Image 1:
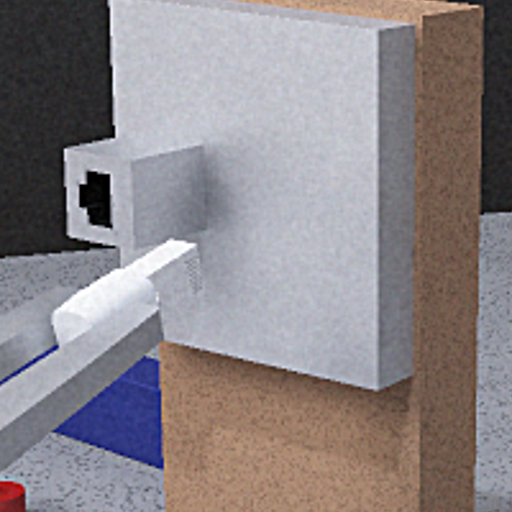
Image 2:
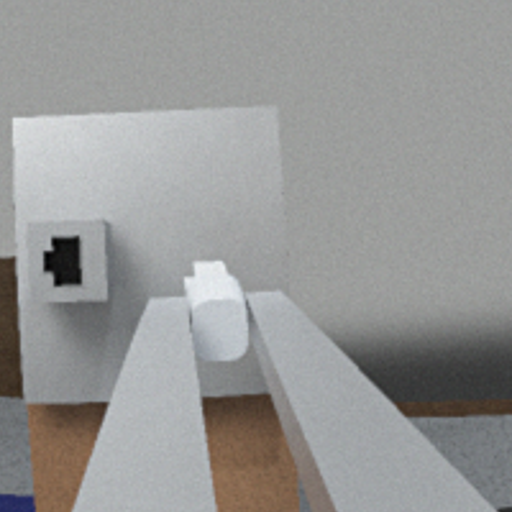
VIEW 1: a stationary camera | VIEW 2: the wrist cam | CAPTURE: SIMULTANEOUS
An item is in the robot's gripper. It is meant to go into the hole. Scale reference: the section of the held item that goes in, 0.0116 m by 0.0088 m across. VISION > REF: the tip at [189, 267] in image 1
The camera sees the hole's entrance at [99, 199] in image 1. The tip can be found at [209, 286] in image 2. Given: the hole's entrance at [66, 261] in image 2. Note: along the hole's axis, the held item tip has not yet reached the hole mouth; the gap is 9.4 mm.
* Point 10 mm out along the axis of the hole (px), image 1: [63, 208]
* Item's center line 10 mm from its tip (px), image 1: [156, 288]
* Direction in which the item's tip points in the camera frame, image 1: [0.46, -0.45, 0.77]
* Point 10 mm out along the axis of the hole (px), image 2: [61, 261]
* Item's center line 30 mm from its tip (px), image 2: [219, 326]
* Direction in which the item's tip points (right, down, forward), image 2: [-0.05, -0.06, 1.00]
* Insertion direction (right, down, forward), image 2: [-0.04, 0.17, 0.98]
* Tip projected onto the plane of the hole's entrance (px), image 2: [207, 285]
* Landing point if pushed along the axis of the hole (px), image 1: [221, 257]
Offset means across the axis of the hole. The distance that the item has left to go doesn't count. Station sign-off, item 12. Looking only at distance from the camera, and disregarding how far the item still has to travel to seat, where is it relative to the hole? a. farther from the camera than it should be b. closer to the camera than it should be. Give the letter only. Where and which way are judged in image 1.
b
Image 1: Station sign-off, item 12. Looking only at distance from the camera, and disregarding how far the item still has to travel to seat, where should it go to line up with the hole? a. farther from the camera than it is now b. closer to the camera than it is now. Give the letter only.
a
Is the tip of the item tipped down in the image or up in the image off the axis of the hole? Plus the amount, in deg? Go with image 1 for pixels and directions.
Up, 12.6°
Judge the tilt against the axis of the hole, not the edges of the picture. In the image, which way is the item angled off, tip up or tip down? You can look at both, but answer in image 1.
Tip up
